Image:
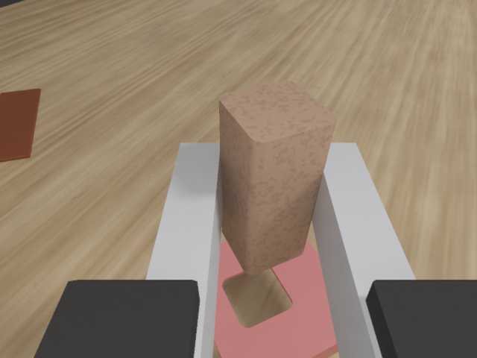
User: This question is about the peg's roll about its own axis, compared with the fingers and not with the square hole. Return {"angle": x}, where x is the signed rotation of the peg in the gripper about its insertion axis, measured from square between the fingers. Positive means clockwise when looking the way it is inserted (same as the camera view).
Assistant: {"angle": -26}
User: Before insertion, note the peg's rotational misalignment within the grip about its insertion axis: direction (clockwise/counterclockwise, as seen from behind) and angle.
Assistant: Counterclockwise, 26°
